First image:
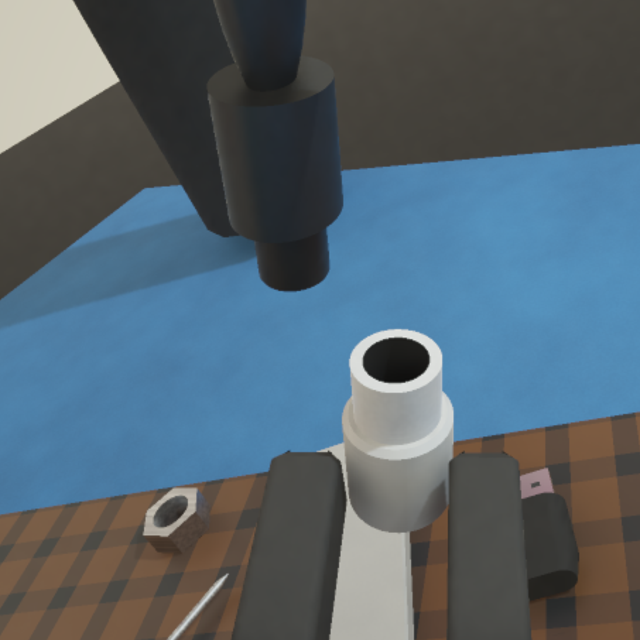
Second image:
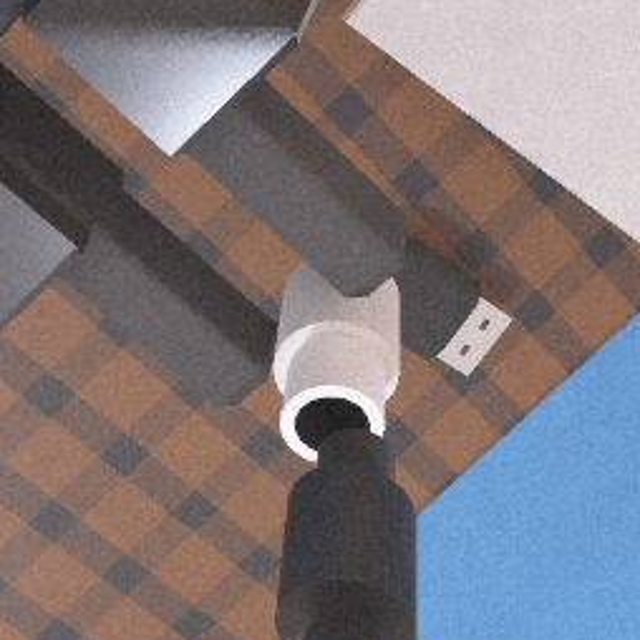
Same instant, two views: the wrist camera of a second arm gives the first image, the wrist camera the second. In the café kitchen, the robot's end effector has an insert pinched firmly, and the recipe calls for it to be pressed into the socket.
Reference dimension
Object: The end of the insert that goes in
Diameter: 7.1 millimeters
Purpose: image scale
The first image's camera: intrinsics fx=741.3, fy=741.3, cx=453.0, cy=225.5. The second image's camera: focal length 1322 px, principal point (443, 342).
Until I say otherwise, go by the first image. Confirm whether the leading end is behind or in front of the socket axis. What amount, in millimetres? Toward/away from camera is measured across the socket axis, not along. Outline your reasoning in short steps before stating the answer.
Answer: The first image: leading end at (295, 271), socket at (396, 359)
The second image: leading end at (355, 456), socket at (332, 425)
Let g be the gap along the axis, d the offset away from the first image's camera, and s the offset to the right in the first image
s ≈ -10.2 mm
In the first image it looks 9.3 mm out along the axis: 0.74 g + 0.67 d + 0.05 s = 9.3
In the second image it looks 2.4 mm across the axis (right is positive): 0.86 d - 0.51 s = 2.4
Solving: g = 16.2 mm, d = -3.3 mm
Final answer: 3.3 mm in front
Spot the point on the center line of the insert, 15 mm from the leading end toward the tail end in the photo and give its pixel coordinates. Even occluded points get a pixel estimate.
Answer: (278, 137)
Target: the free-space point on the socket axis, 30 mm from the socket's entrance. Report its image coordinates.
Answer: (388, 129)
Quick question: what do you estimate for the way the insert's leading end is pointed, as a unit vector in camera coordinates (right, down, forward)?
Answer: [-0.02, 0.85, 0.53]
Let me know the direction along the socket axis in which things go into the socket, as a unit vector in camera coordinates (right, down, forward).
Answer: [-0.02, 0.85, 0.53]
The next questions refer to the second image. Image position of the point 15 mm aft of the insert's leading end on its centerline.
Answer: (349, 577)
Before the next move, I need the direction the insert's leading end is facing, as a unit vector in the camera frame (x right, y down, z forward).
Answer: [-0.02, -0.60, 0.80]
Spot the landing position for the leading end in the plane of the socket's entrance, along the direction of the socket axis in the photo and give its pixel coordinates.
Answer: (361, 349)
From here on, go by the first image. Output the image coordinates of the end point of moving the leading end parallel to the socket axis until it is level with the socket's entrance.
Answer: (309, 388)
